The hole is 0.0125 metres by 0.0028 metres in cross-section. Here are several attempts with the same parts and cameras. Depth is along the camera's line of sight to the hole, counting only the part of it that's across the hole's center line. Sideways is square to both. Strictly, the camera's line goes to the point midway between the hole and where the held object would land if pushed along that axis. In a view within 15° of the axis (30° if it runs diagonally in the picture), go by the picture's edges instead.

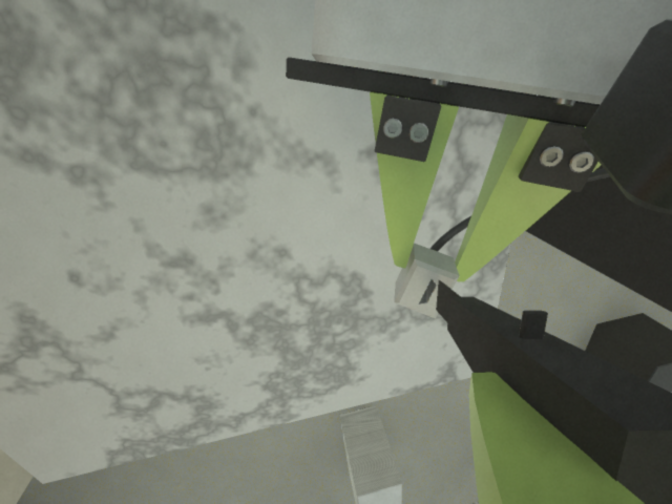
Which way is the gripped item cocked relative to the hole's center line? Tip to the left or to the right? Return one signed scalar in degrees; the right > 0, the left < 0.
-16

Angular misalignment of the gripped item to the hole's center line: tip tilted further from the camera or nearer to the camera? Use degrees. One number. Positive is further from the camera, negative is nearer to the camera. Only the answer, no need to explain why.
6

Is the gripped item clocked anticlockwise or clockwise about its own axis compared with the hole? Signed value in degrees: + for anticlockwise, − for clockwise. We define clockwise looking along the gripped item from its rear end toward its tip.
18

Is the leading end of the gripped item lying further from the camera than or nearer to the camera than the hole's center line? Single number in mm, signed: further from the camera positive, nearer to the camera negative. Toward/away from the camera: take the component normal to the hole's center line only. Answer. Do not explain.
-1.9

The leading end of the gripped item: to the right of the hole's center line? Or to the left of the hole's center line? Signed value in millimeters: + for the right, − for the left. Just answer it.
4.3
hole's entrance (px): [428, 293]

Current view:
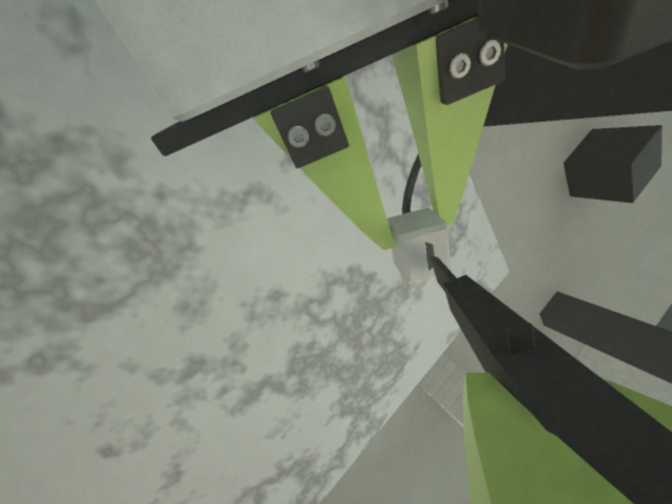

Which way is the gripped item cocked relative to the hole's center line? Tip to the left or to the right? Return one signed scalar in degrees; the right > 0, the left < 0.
0

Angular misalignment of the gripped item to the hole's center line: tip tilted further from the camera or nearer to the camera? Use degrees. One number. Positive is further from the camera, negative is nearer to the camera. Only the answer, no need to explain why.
0

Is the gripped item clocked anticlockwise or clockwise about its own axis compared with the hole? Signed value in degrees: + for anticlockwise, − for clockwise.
8

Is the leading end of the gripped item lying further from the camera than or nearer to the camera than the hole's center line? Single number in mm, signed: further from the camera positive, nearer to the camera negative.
1.8
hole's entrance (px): [430, 256]

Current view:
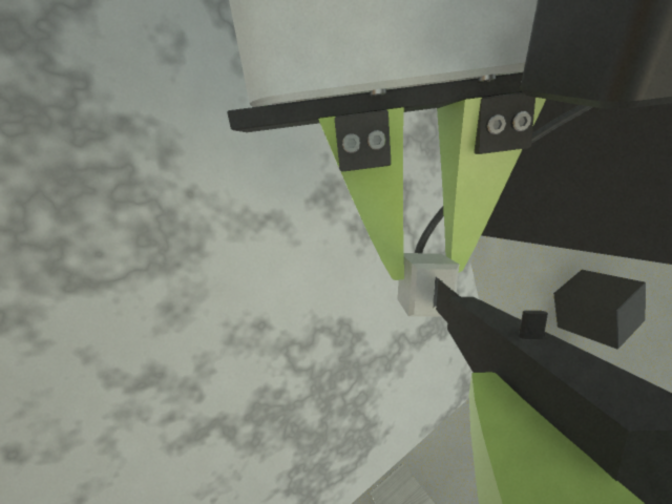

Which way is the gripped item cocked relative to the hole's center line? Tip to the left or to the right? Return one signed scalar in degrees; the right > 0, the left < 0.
0

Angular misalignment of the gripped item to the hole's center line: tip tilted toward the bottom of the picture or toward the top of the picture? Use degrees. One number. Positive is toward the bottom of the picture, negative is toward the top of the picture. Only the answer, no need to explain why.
0

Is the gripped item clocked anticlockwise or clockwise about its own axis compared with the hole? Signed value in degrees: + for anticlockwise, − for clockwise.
0

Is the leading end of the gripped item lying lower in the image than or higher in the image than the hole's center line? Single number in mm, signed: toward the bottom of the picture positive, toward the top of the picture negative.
0.0

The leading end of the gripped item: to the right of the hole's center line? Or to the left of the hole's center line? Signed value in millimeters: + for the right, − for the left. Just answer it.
0.0
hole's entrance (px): [437, 292]

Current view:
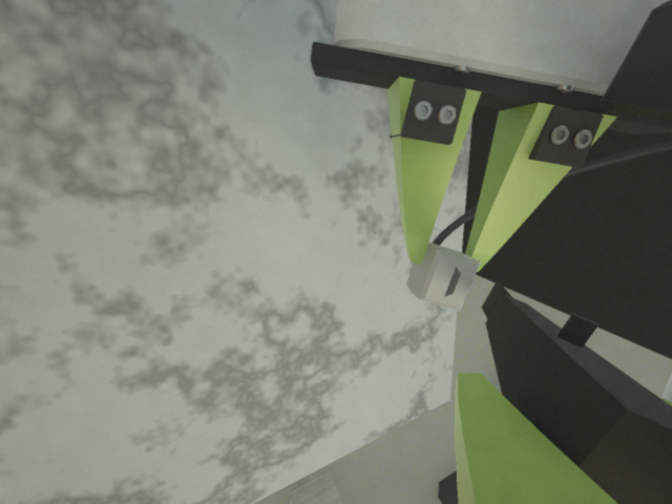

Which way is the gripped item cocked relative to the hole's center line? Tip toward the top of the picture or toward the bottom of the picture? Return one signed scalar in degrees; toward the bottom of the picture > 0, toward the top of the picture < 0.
-10

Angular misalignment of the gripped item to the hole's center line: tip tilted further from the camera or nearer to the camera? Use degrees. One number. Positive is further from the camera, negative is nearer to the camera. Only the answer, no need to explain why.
13

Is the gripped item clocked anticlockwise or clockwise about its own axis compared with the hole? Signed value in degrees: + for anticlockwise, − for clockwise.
-3

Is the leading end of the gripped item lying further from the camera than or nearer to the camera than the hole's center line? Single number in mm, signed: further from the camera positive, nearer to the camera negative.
11.2
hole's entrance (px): [453, 283]

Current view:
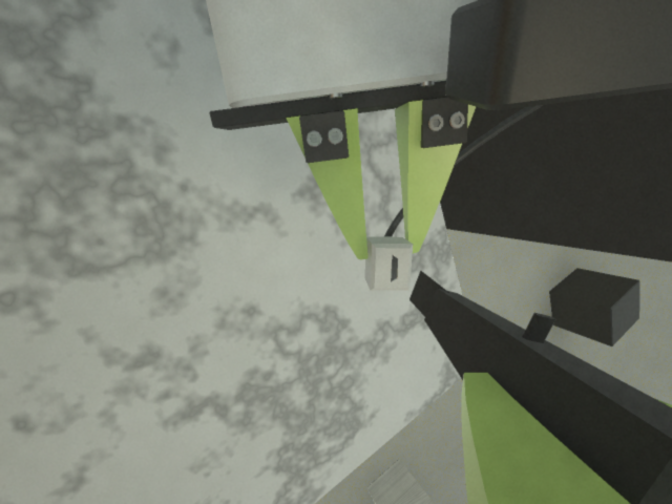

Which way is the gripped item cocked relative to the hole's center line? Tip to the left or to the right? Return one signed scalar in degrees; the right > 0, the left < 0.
-8

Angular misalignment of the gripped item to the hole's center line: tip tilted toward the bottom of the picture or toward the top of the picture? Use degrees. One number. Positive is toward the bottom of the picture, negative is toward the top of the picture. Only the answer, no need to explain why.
-5

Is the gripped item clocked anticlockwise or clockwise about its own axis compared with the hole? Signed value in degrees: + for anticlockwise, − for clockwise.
-16

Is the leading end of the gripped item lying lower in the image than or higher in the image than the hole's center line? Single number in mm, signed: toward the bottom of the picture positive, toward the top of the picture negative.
0.3

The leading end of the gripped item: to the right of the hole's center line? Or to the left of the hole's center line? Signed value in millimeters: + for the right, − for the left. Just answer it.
3.4
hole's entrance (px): [394, 268]

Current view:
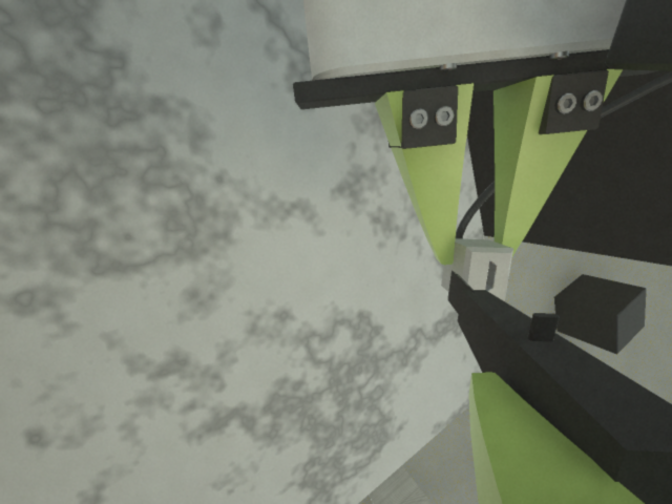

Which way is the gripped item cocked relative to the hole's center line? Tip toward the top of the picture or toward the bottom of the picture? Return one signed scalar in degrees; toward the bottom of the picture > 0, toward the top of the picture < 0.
-6

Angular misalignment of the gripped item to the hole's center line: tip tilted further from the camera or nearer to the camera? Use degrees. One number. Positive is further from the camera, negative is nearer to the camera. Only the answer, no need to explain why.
0

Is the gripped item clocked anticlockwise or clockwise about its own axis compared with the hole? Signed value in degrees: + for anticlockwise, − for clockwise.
1

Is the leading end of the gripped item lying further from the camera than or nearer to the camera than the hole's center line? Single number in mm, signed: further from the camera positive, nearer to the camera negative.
-11.7

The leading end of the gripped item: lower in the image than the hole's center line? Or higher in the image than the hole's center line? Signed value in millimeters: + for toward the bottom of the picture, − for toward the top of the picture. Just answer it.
10.3
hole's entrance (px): [491, 276]
